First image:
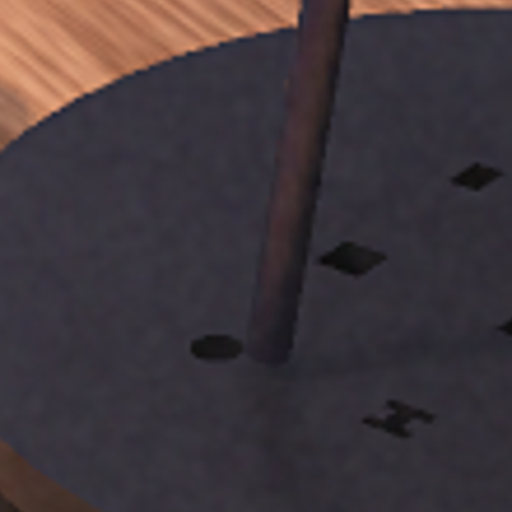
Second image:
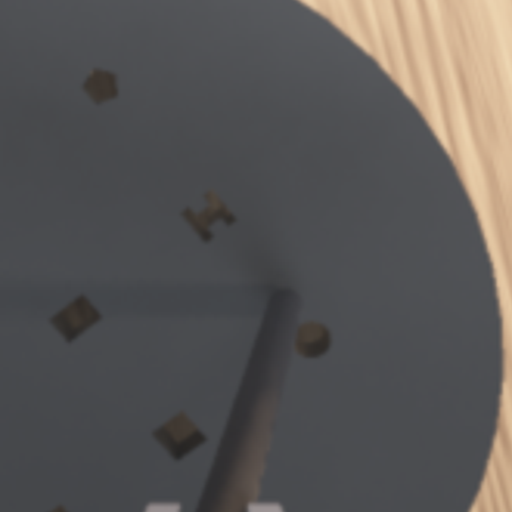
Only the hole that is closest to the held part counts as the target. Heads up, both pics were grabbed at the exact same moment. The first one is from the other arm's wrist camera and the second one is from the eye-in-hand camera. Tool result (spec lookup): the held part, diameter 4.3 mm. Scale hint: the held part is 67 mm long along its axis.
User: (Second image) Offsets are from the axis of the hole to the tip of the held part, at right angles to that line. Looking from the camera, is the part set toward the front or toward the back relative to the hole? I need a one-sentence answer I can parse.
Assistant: It is set toward the front.

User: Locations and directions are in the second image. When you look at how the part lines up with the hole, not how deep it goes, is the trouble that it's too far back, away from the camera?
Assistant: No

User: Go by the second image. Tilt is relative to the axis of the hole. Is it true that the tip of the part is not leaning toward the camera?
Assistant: Yes

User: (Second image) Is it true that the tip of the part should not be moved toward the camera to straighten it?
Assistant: No

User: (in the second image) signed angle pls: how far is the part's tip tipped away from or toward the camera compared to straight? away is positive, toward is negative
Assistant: +2°

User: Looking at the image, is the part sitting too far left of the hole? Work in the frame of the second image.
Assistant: Yes

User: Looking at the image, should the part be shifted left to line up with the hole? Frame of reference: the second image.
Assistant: No

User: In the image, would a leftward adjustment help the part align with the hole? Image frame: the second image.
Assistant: No

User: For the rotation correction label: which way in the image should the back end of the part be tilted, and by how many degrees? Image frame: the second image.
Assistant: Right, 8°

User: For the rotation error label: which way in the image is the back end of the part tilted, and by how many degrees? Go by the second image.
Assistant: Left, 8°
